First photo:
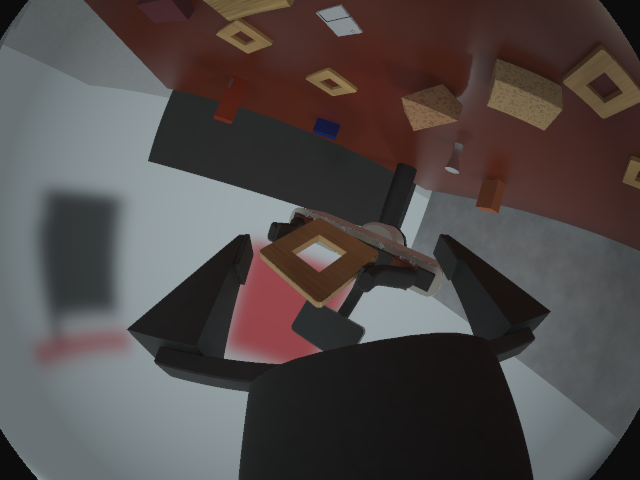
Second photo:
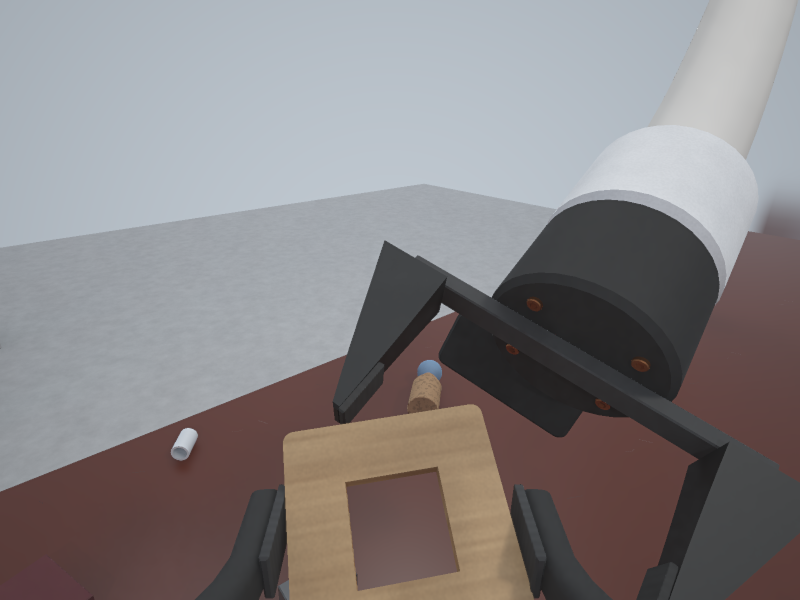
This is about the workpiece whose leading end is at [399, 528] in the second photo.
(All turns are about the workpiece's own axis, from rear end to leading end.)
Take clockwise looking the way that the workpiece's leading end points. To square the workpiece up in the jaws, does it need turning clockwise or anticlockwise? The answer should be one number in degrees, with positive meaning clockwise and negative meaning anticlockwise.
9.4
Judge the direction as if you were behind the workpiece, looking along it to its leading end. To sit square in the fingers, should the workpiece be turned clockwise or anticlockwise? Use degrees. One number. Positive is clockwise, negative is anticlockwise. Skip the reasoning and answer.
9.4
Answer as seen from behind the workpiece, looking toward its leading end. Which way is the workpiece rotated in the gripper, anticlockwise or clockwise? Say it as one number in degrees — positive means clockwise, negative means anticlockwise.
-9.4
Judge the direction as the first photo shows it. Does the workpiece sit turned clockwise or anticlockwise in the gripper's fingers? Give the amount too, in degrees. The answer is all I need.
9.4° clockwise
